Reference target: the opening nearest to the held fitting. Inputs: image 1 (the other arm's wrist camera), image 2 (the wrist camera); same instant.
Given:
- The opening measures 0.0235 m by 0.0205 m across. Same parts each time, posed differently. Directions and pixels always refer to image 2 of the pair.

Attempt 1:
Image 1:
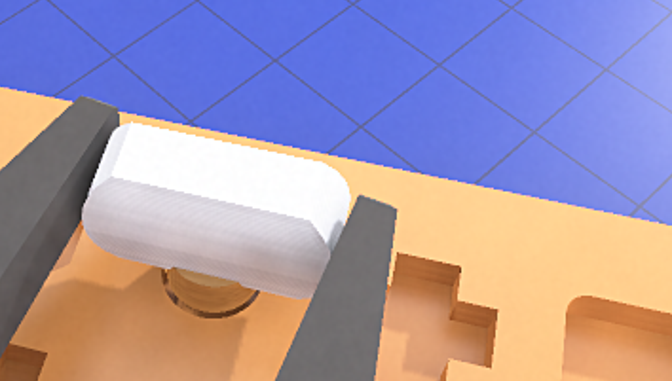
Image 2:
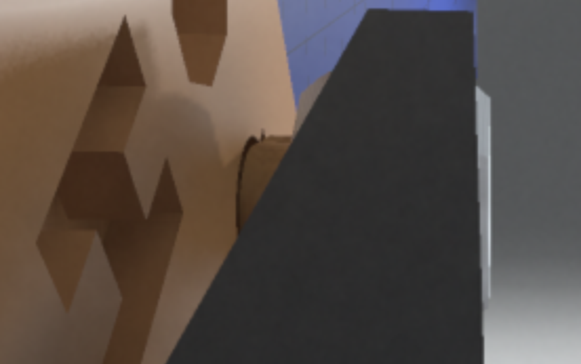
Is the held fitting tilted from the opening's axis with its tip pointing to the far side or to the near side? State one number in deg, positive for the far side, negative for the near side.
0

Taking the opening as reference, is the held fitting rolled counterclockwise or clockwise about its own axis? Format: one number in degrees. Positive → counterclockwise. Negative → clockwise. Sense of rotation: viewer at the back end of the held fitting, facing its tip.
0

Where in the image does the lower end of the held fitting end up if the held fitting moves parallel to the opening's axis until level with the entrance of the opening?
(252, 204)

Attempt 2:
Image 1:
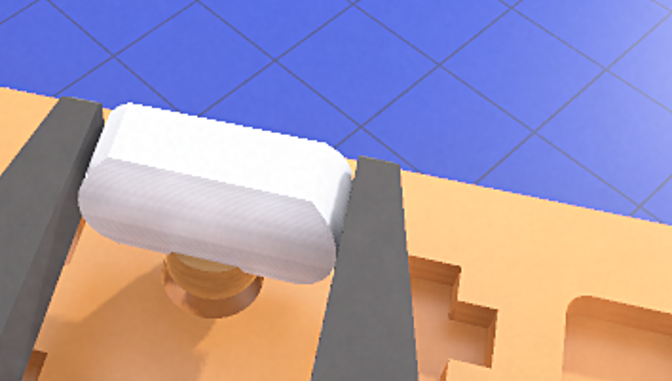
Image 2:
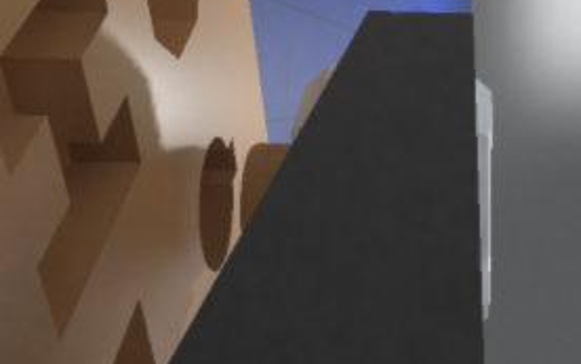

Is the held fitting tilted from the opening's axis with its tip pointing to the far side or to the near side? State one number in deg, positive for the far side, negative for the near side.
0

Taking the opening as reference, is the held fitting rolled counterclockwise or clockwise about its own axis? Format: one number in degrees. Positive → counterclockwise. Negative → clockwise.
0

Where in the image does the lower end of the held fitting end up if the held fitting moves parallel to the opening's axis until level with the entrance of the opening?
(217, 203)

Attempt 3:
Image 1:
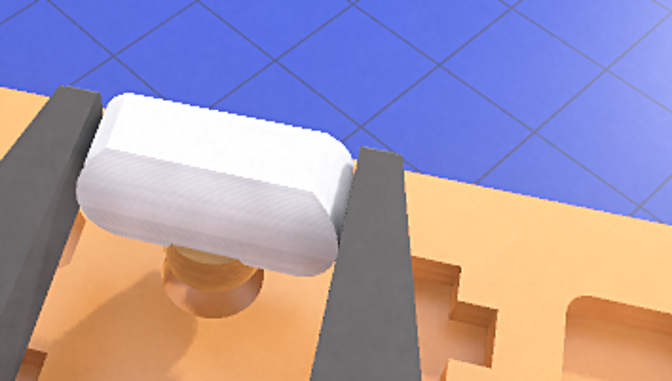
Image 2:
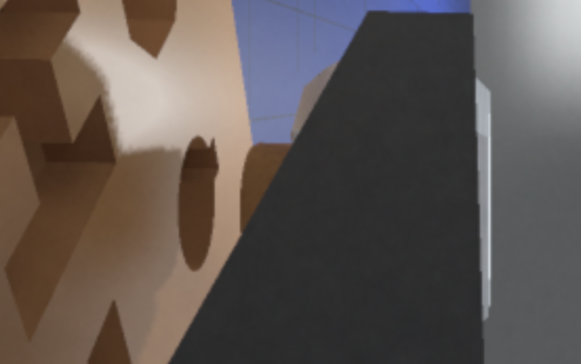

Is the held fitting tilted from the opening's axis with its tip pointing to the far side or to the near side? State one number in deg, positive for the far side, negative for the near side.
0

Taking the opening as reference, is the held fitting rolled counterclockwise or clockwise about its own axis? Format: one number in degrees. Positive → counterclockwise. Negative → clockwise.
0

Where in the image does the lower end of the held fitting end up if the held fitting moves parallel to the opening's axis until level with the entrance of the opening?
(197, 203)

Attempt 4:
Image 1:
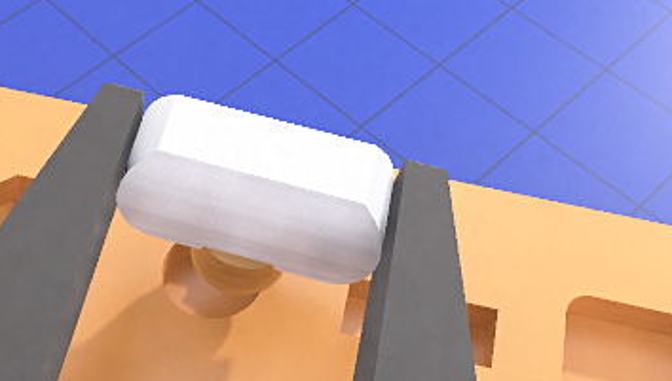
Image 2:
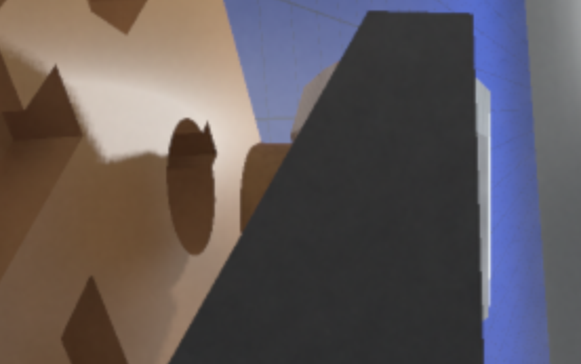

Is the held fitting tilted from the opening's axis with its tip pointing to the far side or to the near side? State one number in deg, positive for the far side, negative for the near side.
-4

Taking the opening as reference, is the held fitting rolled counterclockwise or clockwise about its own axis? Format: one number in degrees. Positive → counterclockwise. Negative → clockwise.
1

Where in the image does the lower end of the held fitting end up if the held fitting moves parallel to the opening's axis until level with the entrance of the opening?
(201, 207)

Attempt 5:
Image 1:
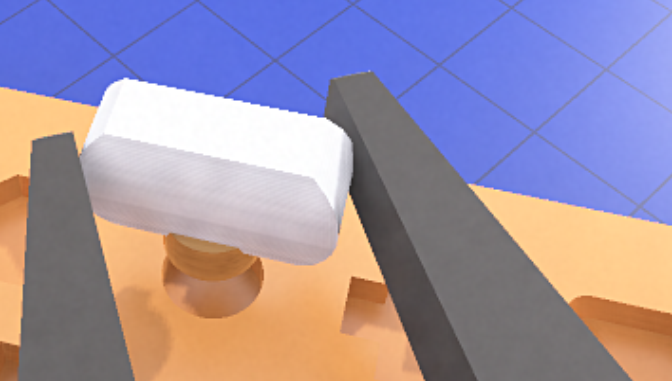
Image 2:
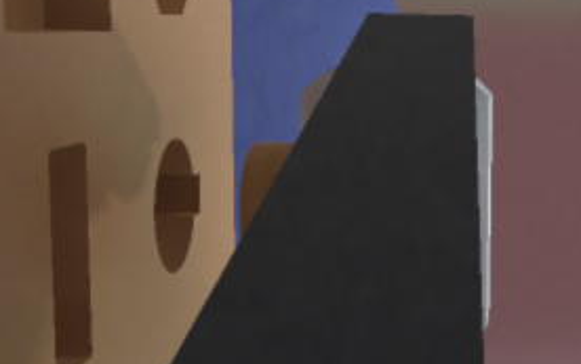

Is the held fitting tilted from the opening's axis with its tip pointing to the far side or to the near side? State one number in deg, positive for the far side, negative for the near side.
0

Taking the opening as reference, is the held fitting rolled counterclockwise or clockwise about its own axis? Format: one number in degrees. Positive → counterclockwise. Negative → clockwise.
0

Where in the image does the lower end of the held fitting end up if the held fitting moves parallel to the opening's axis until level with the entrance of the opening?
(176, 202)

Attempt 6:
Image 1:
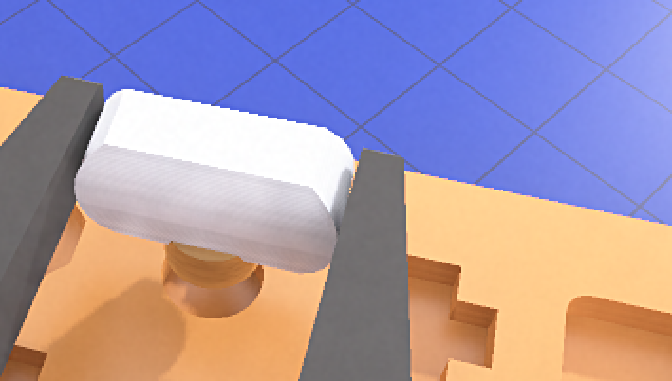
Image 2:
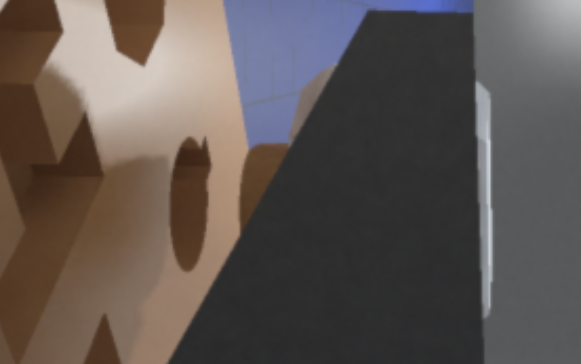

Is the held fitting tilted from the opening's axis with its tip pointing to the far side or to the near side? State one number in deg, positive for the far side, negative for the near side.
0

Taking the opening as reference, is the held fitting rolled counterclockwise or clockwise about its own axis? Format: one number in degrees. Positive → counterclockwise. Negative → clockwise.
0

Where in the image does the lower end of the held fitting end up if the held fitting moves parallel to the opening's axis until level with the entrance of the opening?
(189, 204)
